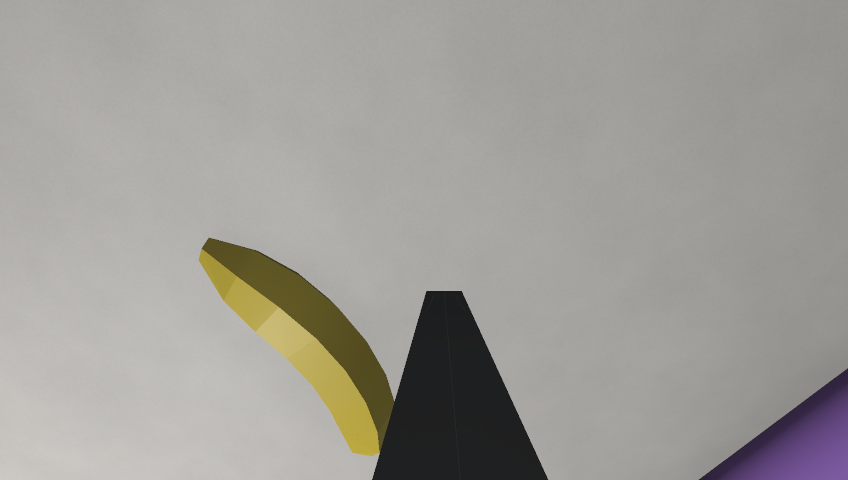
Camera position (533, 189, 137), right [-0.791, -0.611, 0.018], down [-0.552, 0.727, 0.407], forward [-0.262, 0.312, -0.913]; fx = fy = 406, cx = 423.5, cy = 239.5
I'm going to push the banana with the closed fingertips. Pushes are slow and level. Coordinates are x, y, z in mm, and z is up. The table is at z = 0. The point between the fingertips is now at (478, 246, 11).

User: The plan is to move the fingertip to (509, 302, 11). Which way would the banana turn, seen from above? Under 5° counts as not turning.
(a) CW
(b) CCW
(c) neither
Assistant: b

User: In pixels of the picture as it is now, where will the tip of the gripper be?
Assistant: (290, 354)

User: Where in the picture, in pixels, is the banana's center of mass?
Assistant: (325, 358)

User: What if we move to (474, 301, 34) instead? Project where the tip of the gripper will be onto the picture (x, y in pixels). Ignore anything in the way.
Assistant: (358, 441)

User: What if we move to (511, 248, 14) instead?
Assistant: (364, 255)

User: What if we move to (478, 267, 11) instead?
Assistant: (408, 335)

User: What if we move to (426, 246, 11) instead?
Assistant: (546, 365)

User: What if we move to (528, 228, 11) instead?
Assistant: (356, 177)

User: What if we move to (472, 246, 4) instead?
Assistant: (455, 295)

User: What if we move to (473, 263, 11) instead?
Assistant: (424, 334)
